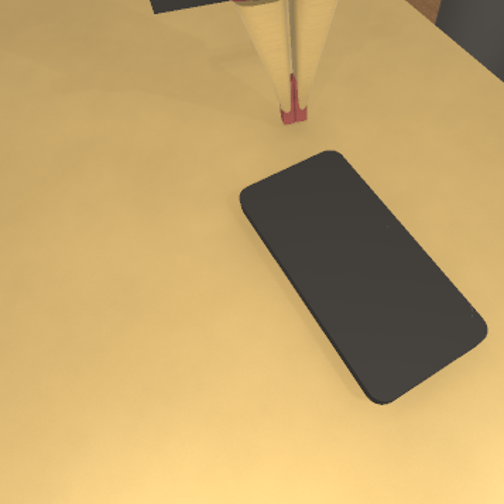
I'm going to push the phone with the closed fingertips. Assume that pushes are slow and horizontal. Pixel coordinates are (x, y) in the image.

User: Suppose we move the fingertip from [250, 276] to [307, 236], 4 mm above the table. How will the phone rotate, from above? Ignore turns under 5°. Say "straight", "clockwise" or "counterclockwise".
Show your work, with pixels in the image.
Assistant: In the image, it goes mostly right.
The center of mass is at [352, 260].
The push's line passes above the center of mass.
Pushing right, above the center of mass, turns it clockwise.
Answer: clockwise
